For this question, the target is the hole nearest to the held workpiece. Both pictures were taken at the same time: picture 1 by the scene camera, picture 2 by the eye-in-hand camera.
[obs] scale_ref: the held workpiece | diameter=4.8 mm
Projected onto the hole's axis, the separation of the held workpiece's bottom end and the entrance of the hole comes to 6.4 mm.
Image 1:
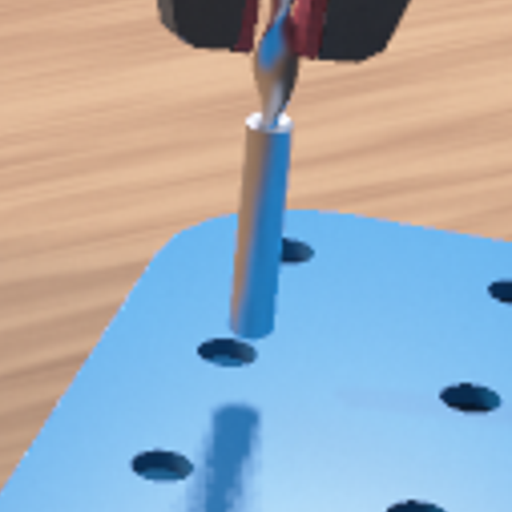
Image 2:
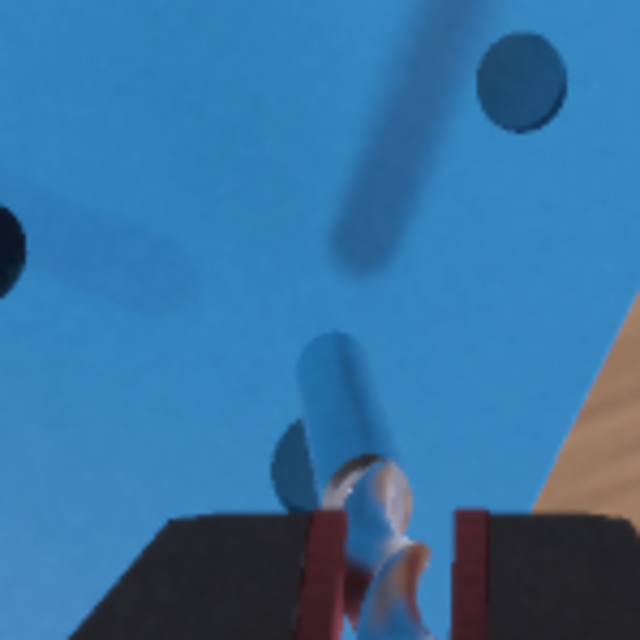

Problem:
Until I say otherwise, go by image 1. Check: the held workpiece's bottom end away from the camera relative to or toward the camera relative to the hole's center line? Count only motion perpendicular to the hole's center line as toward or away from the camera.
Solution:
Toward
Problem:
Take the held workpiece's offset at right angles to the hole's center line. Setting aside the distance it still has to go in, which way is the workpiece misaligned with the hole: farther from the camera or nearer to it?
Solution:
Nearer
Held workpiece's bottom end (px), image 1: (250, 331)
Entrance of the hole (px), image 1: (227, 352)
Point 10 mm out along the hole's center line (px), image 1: (235, 270)
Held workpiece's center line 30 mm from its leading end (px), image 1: (275, 71)
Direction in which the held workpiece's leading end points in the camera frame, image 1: [-0.02, 0.87, 0.50]
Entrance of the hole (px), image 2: (320, 466)
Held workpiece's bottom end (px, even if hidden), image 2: (331, 371)
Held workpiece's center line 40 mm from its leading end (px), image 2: (398, 626)
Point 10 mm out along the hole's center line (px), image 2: (332, 521)
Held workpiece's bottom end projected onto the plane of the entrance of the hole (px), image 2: (324, 343)
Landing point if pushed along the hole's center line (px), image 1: (245, 384)
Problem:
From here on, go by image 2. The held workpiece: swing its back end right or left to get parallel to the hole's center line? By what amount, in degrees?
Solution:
0°
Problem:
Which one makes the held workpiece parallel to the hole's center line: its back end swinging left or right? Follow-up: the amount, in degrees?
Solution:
0°
